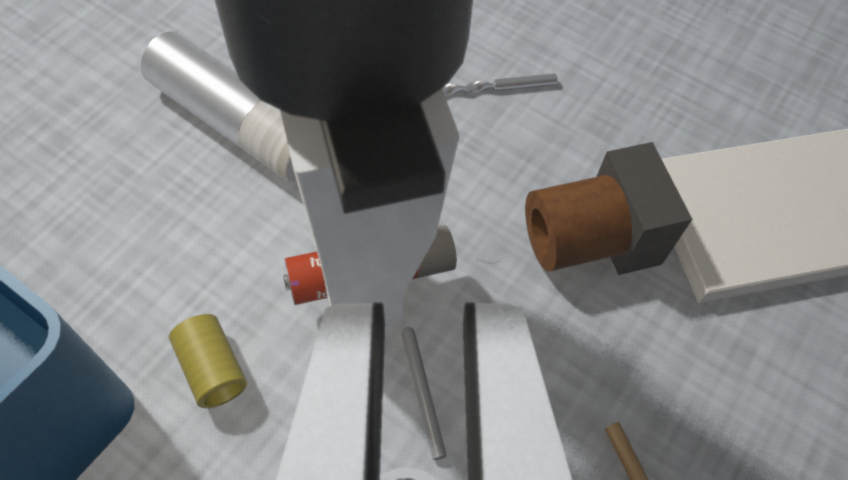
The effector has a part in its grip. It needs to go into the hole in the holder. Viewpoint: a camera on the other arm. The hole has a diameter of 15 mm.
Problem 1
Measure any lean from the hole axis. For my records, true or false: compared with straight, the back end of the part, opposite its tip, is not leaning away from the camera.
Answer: True
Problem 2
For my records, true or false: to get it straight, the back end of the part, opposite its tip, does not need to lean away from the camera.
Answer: False
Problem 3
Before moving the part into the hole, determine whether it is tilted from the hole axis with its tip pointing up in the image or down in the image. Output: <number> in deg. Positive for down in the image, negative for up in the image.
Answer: 0.6
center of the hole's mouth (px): [539, 231]
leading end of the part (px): [450, 247]
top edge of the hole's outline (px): [534, 208]
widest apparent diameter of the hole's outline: 47 px
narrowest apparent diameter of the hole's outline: 15 px
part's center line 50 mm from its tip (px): [288, 281]
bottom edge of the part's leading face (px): [455, 269]
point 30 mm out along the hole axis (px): [449, 251]
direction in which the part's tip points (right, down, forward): [0.96, -0.20, 0.20]
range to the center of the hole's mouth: 24.2 cm
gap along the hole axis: 30 mm
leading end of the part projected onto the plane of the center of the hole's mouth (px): [540, 226]
